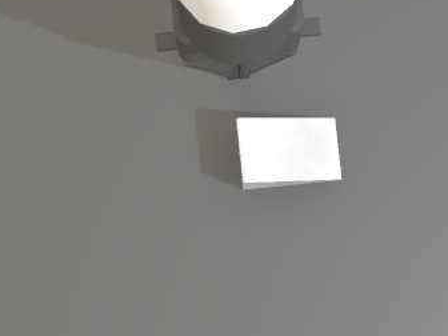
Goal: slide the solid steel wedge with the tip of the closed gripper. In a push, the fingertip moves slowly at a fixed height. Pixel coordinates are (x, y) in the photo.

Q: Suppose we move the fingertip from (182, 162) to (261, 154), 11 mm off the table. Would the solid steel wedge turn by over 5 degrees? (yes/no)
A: no
